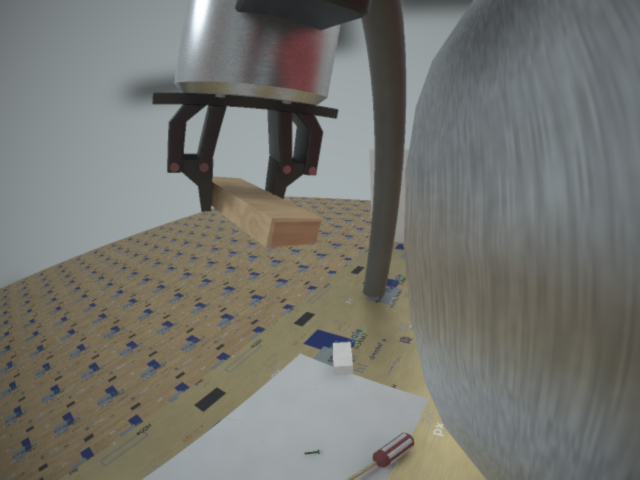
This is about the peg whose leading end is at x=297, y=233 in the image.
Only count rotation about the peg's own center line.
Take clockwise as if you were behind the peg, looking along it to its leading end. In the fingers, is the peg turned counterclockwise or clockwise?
Counterclockwise
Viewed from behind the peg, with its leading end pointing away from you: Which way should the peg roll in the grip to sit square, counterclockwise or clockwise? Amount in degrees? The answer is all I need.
7 degrees clockwise
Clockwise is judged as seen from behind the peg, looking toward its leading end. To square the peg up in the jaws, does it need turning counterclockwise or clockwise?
Clockwise
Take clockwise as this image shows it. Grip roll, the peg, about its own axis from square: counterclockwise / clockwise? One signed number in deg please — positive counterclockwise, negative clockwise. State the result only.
-7
